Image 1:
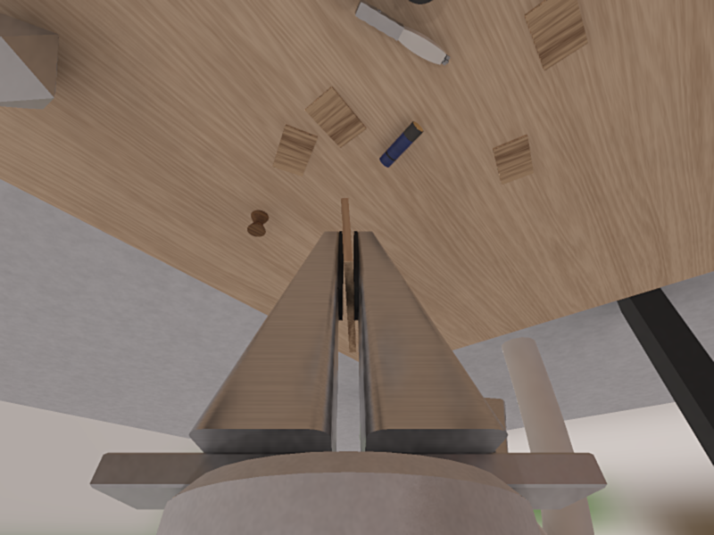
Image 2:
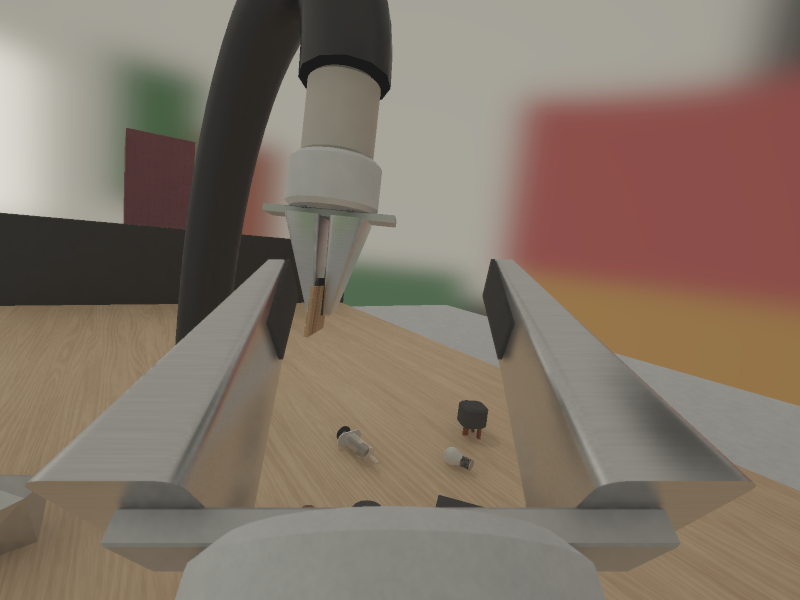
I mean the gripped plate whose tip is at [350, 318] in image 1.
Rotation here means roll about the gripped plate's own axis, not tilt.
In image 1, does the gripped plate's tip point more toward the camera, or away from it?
away
